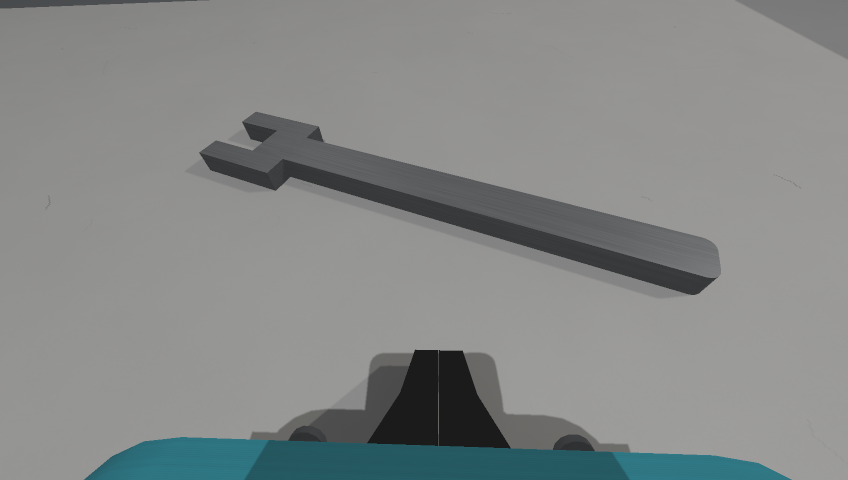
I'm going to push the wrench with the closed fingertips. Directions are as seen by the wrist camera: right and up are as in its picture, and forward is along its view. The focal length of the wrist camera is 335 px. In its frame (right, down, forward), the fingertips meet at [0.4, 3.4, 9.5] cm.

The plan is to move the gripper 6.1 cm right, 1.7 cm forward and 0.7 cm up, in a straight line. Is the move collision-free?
No.

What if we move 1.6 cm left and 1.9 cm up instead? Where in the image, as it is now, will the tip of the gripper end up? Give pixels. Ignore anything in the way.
[383, 294]

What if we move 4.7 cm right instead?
[605, 360]

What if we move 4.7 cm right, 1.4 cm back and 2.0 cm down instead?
[634, 462]
